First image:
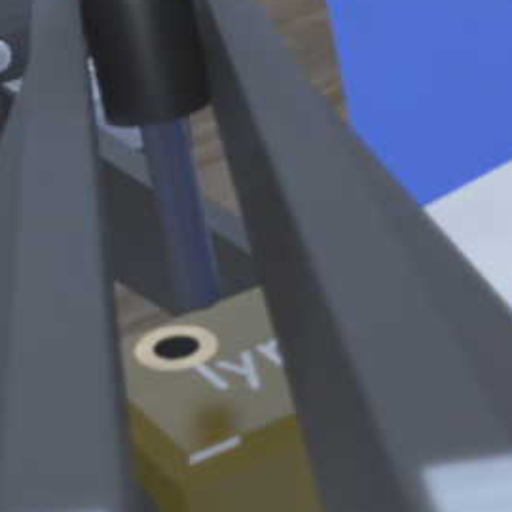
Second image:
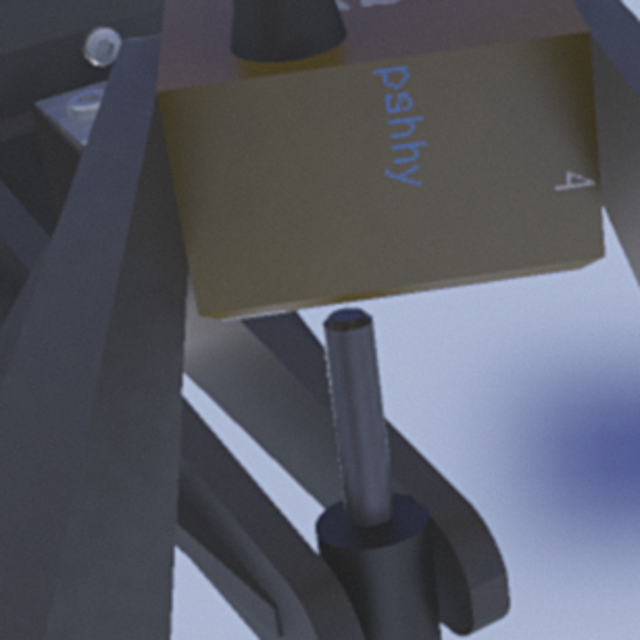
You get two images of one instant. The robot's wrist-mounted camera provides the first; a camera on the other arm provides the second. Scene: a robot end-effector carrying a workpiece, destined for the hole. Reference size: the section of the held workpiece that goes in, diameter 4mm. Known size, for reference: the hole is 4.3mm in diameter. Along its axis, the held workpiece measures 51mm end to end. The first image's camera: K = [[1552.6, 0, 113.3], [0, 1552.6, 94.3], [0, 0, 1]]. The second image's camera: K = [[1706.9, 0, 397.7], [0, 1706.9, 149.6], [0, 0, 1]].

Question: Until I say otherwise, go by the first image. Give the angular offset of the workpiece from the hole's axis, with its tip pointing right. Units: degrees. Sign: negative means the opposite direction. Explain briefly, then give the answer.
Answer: Tip at (201, 304)
20 mm back along its center line: (154, 86)
If it were straight, that would be at (175, 92)
The difference has a component of 20.6 px left
At about 12.03 px/mm, that's 20.6 / 12.03 = 1.7 mm
Its rear end leans asin(1.7 / 20) = 5° that way, so its tip points right
Answer: 5

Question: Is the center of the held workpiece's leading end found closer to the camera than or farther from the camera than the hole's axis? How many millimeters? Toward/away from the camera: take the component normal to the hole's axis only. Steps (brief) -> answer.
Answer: The first image: tip at (201, 304), hole at (176, 347)
The second image: tip at (347, 314), hole at (324, 276)
Let g be the gap along the axis, d the offset away from the first image's camera, and s the offset to the right in the first image
s ≈ 2.7 mm
In the first image it looks 3.4 mm out along the axis: 0.86 g + 0.51 d - 0.01 s = 3.4
In the second image it looks 1.3 mm across the axis (right is positive): 0.43 d + 0.9 s = 1.3
Solving: g = 5.5 mm, d = -2.6 mm
Answer: 2.6 mm closer

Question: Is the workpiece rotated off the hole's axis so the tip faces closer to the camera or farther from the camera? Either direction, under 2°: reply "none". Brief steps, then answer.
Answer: If it were straight, the workpiece would be seen about 61° from end-on
It's seen about 68° from end-on
Its rear end leans 68 - 61 = 7° farther from the camera, so its tip points closer to the camera
Answer: closer

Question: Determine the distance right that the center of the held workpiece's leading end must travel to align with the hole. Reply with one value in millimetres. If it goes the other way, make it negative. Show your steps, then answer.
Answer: Tip at (201, 304), hole at (176, 347)
Gap along the axis ≈ 5.6 mm
Pushed straight in, it lands at (208, 359)
Its miss has a component of 30.2 px right
Scale that way ≈ 11.22 px/mm
Offset = 30.2 / 11.22 = 2.7 mm
Answer: -2.7

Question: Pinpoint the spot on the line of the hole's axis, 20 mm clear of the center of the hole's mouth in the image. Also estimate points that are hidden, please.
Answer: (149, 145)

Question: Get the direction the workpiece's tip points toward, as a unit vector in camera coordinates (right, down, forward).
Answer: [0.21, 0.95, 0.25]

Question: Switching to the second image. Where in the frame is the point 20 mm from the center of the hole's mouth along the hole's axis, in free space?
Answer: (357, 494)

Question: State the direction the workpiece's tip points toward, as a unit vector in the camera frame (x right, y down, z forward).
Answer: [-0.10, -0.95, -0.28]

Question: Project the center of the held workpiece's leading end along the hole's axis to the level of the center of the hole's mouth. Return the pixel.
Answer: (337, 251)

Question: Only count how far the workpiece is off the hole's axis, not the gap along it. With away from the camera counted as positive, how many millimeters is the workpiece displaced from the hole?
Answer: 3.5 mm

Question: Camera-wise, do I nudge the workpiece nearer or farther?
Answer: nearer
